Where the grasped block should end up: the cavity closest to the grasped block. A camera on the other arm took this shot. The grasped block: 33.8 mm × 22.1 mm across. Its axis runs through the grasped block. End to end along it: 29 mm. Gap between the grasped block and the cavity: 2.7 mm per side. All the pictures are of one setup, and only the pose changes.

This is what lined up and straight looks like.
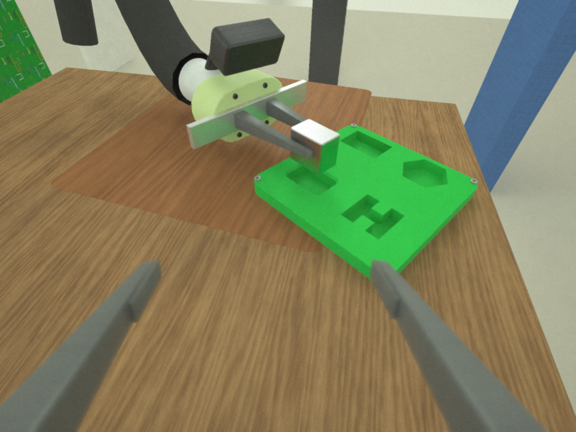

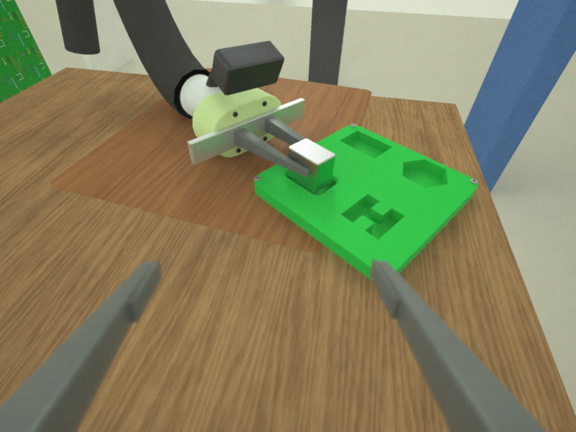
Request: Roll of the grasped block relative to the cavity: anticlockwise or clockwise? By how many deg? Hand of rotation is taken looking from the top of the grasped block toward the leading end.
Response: 0°

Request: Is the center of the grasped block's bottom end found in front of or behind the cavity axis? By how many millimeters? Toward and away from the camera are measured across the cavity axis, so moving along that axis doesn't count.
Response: In front, 3.6 mm

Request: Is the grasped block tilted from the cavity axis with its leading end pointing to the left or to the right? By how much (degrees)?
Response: Left, 1°

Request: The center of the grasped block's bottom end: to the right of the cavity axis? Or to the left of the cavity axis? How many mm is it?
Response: Left, 2.0 mm
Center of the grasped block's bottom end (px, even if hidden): (309, 179)
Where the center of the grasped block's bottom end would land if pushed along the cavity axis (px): (309, 179)

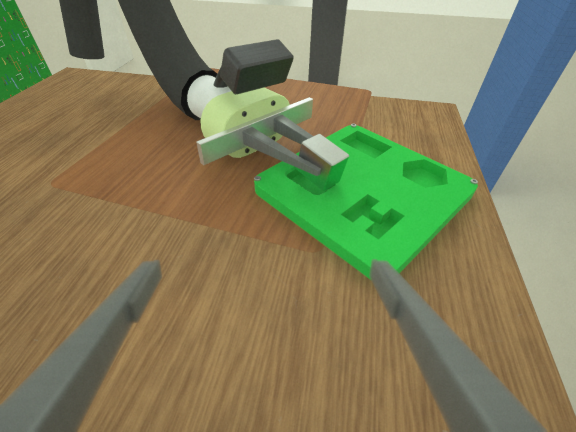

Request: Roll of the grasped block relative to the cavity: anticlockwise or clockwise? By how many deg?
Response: 0°

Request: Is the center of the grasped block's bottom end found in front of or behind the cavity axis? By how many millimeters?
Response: In front, 3.7 mm

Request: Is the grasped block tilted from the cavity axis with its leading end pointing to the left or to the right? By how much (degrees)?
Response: Left, 8°

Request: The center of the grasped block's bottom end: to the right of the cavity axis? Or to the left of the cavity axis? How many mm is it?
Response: Right, 5.2 mm
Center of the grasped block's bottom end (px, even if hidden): (317, 175)
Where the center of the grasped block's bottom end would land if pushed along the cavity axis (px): (317, 180)

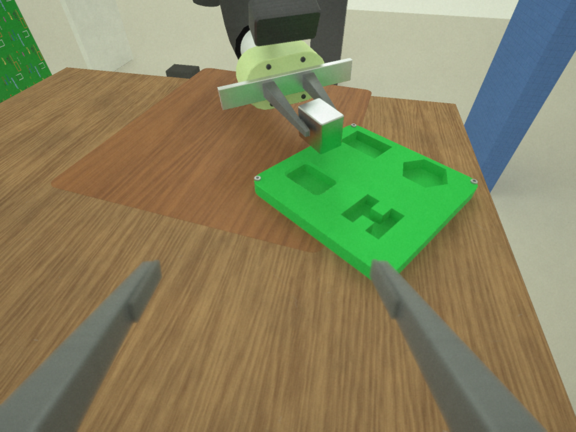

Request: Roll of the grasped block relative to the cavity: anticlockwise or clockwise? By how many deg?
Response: Clockwise, 12°

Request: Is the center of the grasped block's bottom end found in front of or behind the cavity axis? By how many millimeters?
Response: Behind, 17.8 mm

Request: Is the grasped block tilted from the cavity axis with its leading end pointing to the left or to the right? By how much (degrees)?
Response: Right, 3°

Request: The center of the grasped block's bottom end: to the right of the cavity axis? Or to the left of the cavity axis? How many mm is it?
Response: Right, 4.4 mm
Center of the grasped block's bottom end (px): (319, 140)
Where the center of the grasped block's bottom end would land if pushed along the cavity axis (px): (317, 165)

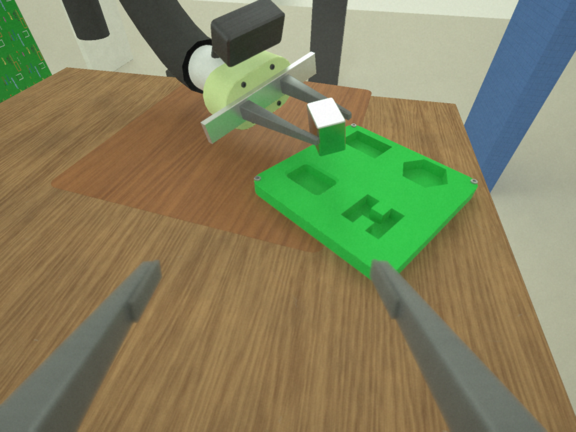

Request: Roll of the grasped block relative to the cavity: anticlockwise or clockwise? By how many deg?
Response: Clockwise, 32°

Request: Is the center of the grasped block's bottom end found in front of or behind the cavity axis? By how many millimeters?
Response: Behind, 14.0 mm

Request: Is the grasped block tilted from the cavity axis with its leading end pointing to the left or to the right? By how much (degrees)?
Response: Right, 8°

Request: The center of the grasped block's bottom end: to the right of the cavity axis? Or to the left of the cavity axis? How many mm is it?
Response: Right, 10.4 mm
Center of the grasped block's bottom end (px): (327, 141)
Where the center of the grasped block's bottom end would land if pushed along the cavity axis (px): (323, 168)

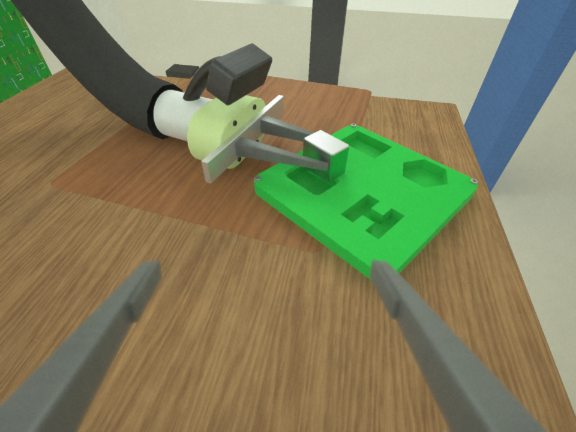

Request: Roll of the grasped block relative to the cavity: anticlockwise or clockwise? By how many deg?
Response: Clockwise, 1°

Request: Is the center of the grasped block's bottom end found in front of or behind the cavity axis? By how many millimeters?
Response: Behind, 12.1 mm

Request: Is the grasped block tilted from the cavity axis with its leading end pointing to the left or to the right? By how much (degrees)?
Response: 0°

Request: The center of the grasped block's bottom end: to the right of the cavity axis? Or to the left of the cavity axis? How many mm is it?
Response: Right, 9.8 mm
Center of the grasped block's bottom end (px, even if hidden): (323, 169)
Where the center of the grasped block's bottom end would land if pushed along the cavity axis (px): (323, 169)

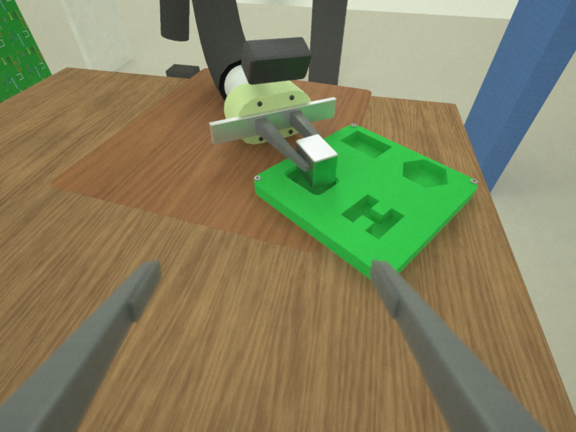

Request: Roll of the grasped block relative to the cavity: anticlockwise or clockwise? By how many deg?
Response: Clockwise, 19°

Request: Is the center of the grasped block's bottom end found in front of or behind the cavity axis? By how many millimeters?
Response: Behind, 3.1 mm

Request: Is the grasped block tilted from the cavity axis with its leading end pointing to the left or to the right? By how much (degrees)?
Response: Right, 1°

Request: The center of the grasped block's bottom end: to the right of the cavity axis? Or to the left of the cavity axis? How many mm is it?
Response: Right, 2.8 mm
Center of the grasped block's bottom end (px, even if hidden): (314, 174)
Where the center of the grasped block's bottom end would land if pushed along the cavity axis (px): (314, 175)

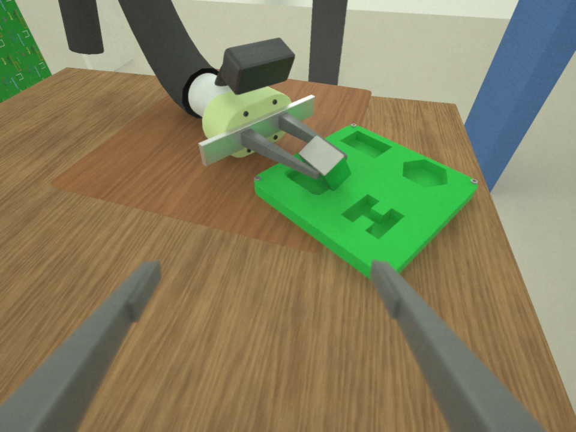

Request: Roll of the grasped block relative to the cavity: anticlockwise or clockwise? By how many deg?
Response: Clockwise, 8°

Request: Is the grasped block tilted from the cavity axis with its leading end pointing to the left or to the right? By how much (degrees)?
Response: Right, 20°

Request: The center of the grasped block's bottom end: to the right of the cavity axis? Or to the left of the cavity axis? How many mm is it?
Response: Right, 15.4 mm
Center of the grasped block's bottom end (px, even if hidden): (329, 172)
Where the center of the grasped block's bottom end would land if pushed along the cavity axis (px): (329, 177)
